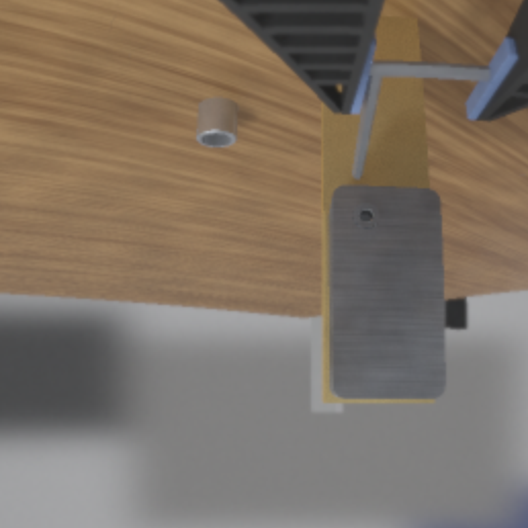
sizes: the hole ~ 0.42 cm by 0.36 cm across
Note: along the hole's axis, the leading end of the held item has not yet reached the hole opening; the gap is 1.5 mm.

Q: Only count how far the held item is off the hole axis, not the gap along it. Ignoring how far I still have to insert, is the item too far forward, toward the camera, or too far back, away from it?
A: It's too far back.

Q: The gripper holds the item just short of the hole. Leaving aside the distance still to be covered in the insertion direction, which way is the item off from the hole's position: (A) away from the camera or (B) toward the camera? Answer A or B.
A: A

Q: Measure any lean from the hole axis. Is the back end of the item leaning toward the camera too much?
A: Yes

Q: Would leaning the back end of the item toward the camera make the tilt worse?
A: Yes

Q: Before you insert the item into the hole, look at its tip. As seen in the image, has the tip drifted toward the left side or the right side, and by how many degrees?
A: The right side, 1.9 degrees

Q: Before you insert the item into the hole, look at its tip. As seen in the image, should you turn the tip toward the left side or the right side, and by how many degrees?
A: The left side, 1.9 degrees

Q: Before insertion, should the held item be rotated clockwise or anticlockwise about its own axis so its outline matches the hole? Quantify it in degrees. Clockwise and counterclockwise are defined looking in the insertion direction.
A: Can't tell exactly from this view: probably between 23.0 deg clockwise and 24.0 deg anticlockwise. I'd look again from closer, or from another side.
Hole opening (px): [366, 215]
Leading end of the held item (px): [357, 174]
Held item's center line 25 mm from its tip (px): [362, 144]
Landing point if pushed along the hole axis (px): [356, 176]
